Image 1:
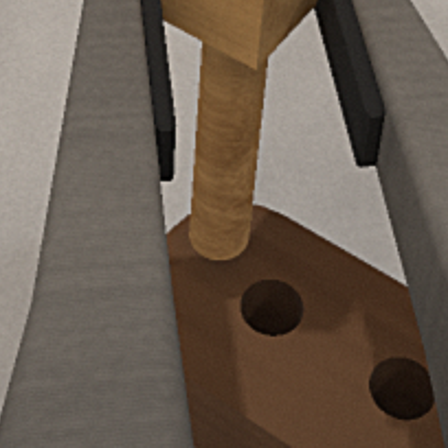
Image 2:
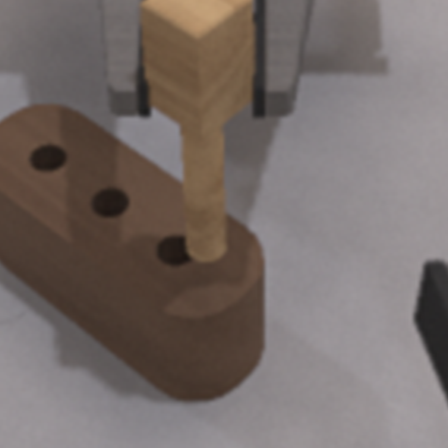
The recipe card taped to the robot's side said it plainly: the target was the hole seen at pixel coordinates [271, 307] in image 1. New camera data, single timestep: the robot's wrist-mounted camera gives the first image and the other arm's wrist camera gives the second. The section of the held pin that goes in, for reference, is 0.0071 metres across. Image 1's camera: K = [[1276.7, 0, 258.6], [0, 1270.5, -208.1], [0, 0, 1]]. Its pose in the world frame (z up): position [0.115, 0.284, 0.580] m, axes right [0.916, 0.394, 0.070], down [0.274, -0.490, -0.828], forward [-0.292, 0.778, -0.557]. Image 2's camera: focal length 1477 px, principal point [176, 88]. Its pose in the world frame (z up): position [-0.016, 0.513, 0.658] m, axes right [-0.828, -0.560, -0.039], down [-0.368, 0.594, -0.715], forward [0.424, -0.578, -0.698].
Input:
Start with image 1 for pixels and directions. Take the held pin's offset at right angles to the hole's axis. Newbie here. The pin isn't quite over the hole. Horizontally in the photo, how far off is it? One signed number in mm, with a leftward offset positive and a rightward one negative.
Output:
+7.1 mm
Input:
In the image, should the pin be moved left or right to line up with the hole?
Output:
Right
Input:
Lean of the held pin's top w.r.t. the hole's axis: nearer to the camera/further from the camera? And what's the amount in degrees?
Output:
0.0°
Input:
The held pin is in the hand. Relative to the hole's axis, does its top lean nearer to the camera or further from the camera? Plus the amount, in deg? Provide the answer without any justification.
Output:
0.0°
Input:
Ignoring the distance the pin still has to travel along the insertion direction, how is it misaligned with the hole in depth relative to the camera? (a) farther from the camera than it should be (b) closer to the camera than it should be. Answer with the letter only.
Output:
a
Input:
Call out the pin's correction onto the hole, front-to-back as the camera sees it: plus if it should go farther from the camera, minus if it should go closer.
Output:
-3.7 mm
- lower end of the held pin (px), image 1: [219, 234]
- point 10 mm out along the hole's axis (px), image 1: [278, 254]
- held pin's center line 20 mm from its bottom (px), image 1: [229, 119]
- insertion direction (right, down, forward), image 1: [-0.07, 0.83, 0.56]
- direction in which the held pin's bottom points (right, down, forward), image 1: [-0.07, 0.83, 0.56]
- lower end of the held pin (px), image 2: [206, 246]
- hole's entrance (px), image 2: [175, 250]
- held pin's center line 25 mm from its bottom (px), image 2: [202, 150]
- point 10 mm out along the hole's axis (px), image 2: [173, 214]
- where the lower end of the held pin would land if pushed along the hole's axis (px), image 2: [207, 272]
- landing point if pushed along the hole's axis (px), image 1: [216, 273]
